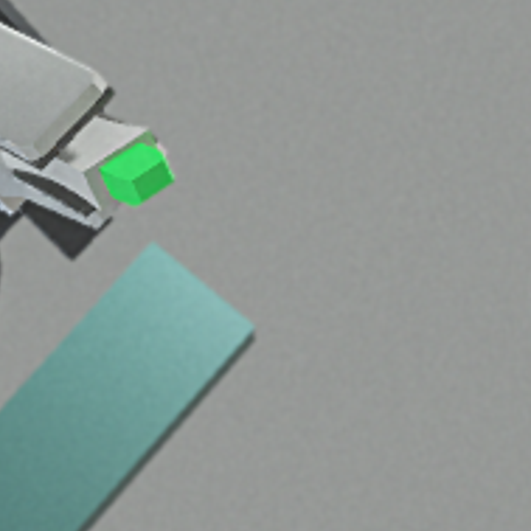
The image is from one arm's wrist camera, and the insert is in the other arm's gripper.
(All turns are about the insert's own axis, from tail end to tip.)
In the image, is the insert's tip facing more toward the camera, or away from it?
toward
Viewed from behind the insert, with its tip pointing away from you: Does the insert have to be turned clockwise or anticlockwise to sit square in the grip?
clockwise
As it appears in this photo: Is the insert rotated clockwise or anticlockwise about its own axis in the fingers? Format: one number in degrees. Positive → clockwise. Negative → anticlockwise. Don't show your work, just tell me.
+16
